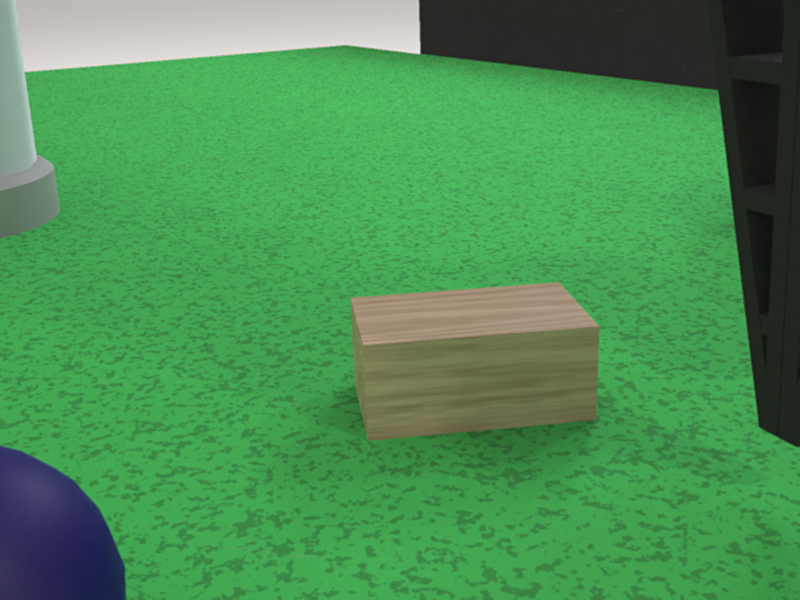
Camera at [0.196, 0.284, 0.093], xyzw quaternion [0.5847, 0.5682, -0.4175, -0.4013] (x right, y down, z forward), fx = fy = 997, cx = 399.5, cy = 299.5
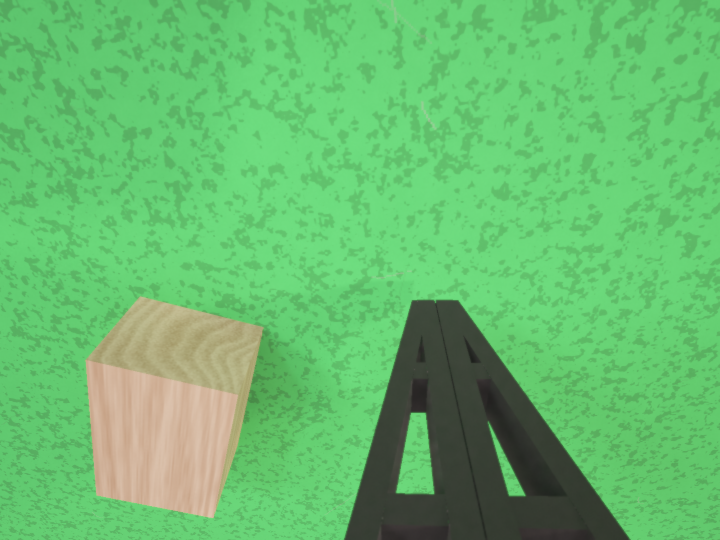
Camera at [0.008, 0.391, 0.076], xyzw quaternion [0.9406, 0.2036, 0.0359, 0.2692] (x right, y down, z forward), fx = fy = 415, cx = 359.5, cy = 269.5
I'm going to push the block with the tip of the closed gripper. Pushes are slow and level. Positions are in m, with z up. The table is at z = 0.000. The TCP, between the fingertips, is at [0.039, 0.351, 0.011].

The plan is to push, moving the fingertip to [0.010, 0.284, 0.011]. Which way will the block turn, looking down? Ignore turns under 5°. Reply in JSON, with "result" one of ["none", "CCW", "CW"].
{"result": "CW"}

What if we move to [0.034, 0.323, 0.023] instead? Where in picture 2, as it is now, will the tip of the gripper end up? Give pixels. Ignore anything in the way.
[354, 442]

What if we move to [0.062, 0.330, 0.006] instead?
[477, 397]
